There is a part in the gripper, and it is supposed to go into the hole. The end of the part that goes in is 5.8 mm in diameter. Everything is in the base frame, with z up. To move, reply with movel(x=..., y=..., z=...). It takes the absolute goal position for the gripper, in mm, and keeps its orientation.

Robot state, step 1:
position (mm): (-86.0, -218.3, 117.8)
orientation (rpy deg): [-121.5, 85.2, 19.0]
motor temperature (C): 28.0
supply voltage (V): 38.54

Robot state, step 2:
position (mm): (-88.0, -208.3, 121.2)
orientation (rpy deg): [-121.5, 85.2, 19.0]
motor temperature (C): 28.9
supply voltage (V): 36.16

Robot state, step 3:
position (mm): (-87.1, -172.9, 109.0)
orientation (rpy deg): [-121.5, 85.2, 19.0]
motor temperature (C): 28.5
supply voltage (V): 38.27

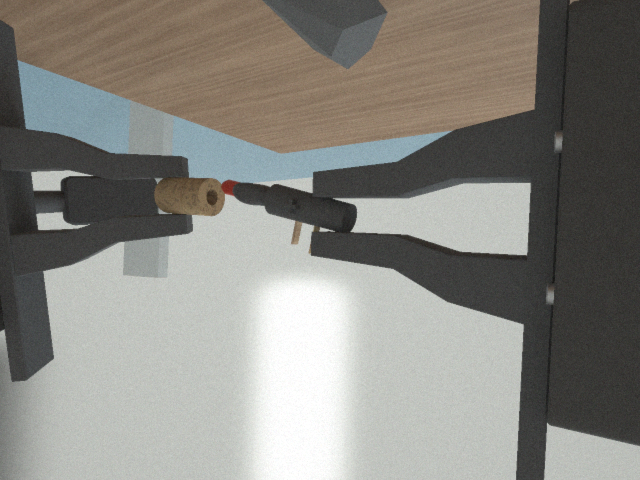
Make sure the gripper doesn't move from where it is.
movel(x=-87.1, y=-172.9, z=109.0)
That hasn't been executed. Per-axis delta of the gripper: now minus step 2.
(0.9, 35.4, -12.2)
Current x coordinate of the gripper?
-87.1 mm
